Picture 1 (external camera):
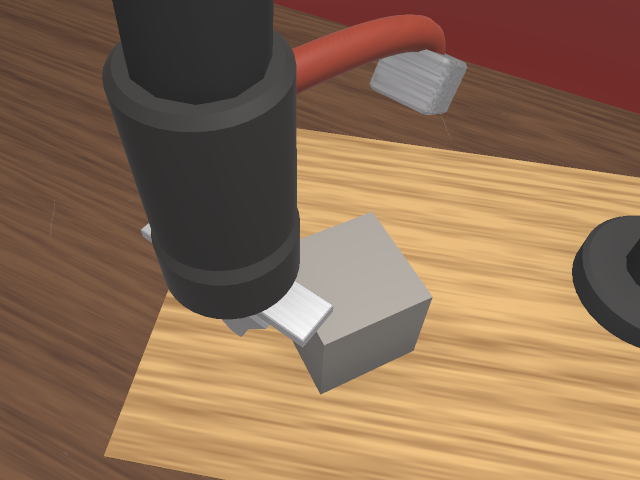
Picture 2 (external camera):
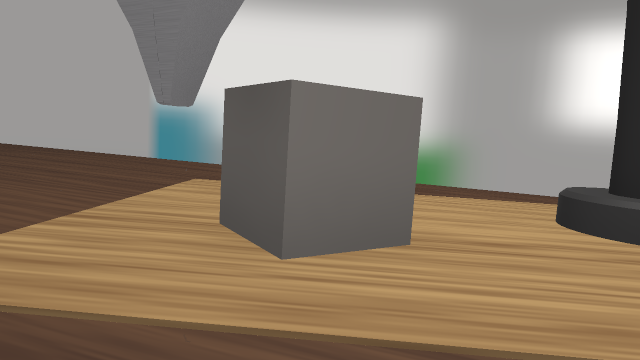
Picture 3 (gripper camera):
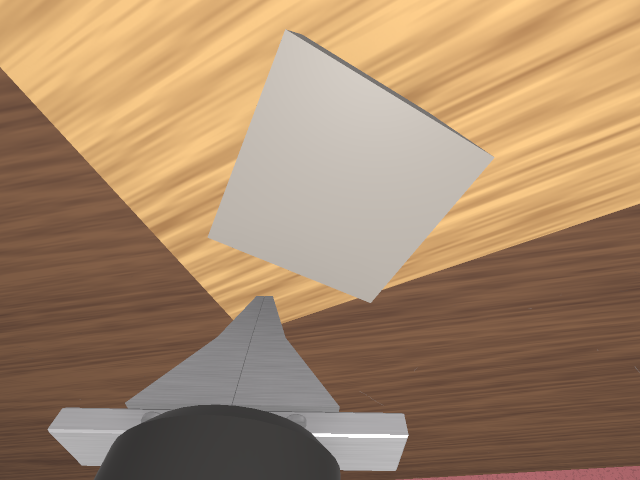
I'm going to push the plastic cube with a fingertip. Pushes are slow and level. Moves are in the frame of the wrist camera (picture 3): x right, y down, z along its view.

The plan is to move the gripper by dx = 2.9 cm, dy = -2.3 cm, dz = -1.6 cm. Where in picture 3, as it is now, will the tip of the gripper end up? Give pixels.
(337, 248)

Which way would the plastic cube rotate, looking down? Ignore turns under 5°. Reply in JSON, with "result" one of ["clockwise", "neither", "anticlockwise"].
{"result": "anticlockwise"}

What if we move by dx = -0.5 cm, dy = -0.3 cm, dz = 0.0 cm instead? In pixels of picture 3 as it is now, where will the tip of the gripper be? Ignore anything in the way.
(253, 296)

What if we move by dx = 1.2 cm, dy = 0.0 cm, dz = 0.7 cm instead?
(296, 300)

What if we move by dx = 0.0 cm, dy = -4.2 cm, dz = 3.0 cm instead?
(276, 209)

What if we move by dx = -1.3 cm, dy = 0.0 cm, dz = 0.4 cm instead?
(237, 302)
